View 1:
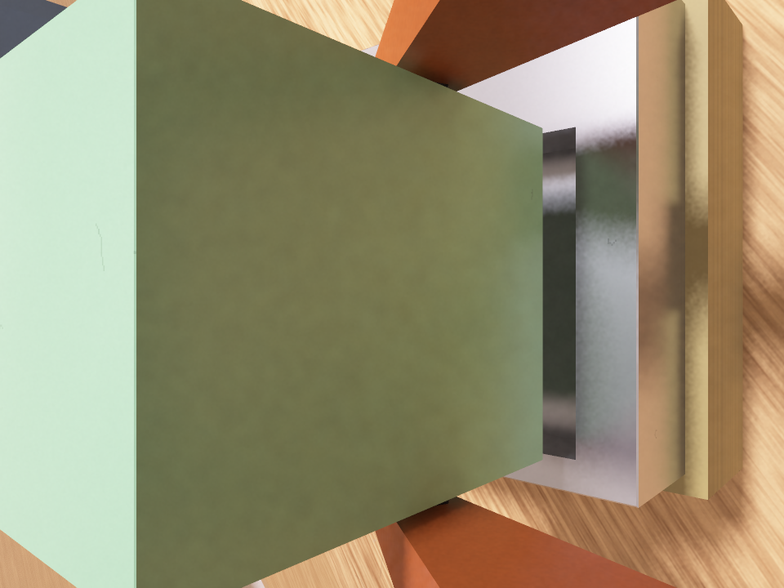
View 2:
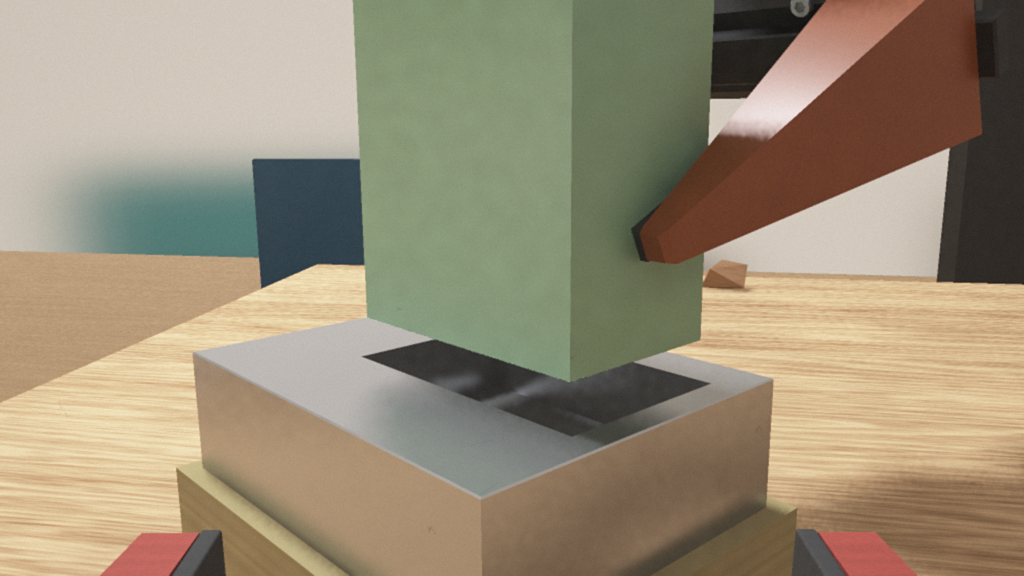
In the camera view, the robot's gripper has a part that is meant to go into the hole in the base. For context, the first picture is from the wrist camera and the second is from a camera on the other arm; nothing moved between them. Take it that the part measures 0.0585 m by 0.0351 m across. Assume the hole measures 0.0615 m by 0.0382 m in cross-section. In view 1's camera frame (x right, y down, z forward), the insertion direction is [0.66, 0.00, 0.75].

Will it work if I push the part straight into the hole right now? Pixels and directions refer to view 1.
Yes. It's lined up and straight, so slide it straight in.
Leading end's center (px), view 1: (461, 294)
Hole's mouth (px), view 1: (487, 293)
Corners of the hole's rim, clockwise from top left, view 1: (415, 157), (575, 126), (575, 459), (415, 429)
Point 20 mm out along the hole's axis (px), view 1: (427, 293)
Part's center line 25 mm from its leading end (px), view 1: (373, 294)
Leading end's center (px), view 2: (524, 328)
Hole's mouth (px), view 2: (526, 369)
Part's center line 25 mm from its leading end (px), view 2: (523, 202)
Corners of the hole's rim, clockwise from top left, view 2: (360, 356), (496, 324), (711, 383), (572, 436)
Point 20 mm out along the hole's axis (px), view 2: (525, 271)
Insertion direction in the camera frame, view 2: [0.01, 0.98, 0.21]
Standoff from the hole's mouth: 0.0085 m
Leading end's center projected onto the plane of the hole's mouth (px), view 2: (524, 370)
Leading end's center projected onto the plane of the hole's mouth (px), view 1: (484, 294)
